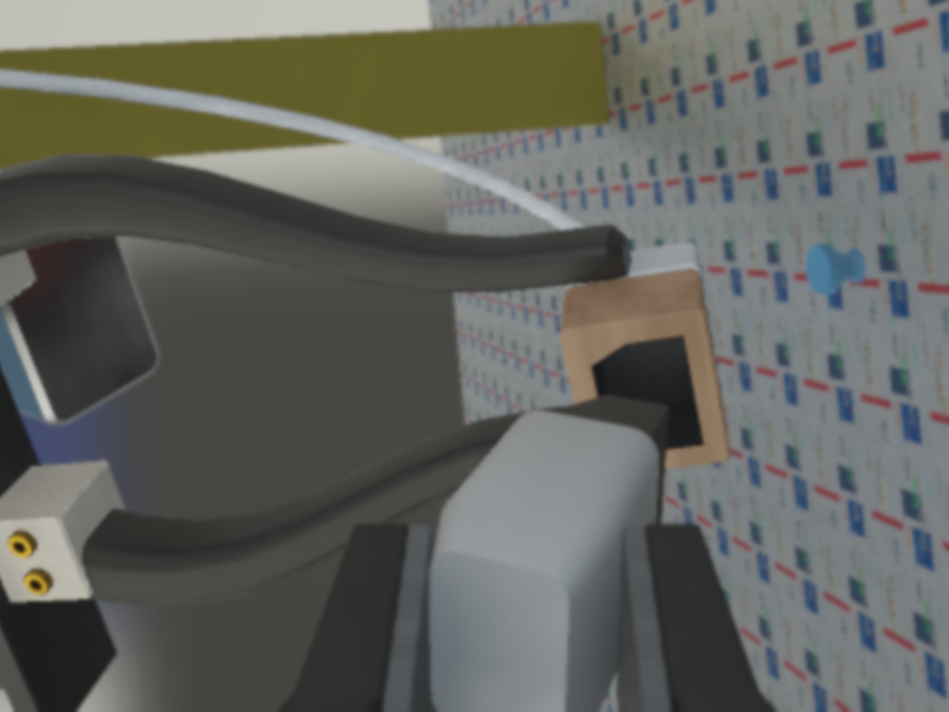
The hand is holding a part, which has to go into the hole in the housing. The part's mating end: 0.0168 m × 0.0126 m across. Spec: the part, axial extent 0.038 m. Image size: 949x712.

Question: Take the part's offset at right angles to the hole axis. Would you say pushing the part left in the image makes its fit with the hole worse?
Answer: Yes
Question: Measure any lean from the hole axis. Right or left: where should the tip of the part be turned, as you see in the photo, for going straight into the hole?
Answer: left
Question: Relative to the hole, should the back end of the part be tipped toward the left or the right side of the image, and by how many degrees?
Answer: Toward the right side, 16 degrees
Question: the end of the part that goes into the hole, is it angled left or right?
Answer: right
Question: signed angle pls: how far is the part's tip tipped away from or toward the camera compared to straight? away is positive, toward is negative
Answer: +6°
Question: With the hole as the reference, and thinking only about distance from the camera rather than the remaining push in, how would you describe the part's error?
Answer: Closer to the camera than the target
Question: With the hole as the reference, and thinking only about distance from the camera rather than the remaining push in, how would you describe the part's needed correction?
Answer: Further from the camera
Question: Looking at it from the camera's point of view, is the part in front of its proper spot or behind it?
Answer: front
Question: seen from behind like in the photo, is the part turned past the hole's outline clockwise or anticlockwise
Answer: clockwise
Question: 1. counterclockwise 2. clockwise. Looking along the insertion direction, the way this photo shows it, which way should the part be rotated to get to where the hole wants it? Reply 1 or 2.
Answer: 1
